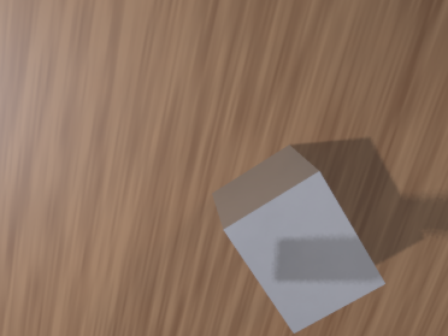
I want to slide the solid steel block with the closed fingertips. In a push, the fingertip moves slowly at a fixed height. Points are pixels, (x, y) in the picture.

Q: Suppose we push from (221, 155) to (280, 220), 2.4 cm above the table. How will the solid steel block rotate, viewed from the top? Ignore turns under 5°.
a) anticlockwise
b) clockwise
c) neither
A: c
